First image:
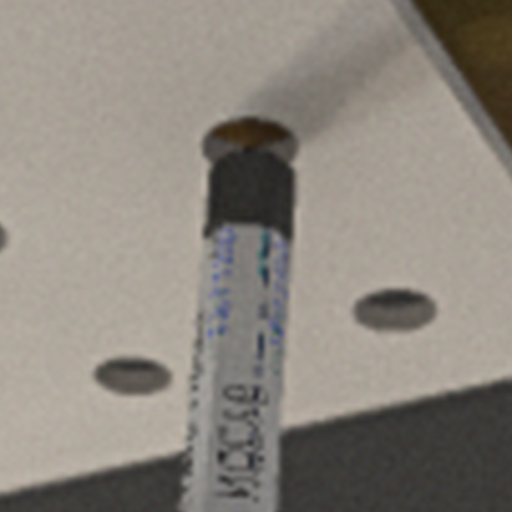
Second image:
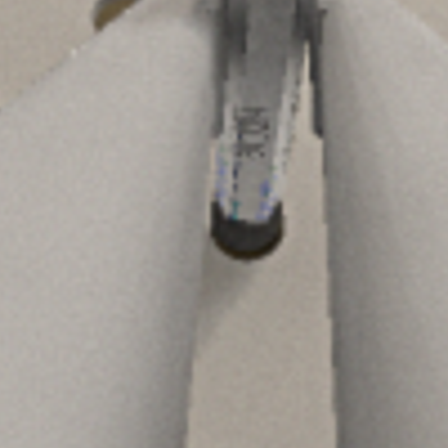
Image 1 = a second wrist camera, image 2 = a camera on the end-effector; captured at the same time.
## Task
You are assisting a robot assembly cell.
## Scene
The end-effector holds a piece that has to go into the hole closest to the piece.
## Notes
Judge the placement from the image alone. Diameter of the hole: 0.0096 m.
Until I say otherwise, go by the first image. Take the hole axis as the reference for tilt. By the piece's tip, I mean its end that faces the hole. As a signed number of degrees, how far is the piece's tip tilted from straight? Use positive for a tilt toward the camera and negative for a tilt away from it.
+2°
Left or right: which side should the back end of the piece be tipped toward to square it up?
Right
